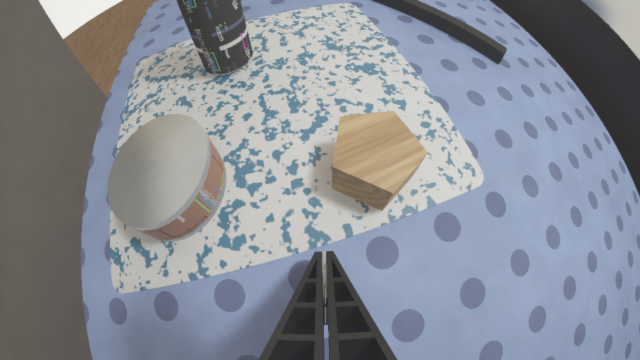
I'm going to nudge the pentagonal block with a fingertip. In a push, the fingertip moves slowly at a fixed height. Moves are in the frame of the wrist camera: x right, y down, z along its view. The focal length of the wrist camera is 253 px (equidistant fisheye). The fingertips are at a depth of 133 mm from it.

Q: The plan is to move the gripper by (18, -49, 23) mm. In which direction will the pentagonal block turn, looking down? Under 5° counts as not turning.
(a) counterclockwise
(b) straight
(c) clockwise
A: c

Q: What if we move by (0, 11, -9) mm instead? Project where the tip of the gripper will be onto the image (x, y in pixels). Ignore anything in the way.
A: (324, 288)

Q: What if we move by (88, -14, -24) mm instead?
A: (492, 241)
